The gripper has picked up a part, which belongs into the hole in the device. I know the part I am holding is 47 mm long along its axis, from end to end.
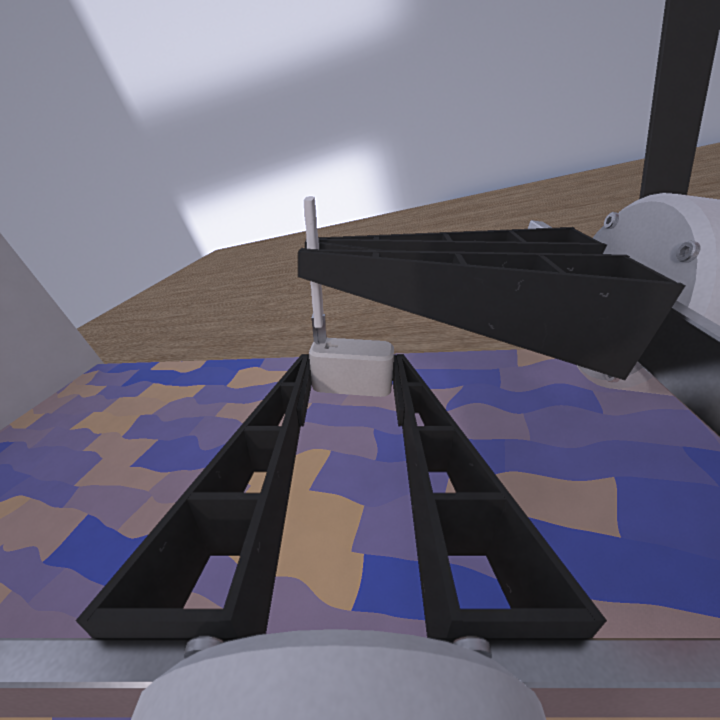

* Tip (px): [321, 342]
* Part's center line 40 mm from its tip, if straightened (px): [313, 223]
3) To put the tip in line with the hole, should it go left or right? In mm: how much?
Right, 3.6 mm
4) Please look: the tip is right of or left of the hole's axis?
Left
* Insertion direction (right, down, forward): [0.00, 0.84, 0.54]
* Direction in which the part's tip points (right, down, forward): [0.01, 0.82, 0.57]
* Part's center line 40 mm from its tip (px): [311, 224]
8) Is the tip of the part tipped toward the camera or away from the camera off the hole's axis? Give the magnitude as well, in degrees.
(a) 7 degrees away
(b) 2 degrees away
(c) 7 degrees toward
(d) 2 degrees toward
b
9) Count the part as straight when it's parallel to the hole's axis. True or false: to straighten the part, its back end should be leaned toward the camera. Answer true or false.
false
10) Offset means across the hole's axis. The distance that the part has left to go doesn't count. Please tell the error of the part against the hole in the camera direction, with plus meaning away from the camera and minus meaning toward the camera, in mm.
+2.1 mm
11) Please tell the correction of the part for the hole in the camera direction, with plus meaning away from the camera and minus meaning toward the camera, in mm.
-2.1 mm
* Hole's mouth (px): [331, 345]
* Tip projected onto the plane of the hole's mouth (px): [321, 343]
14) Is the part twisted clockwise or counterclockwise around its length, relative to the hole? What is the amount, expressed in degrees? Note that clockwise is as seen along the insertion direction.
Can't tell exactly from this view: probably between 3 degrees clockwise and 36 degrees counterclockwise. I'd look again from closer, or from another side.
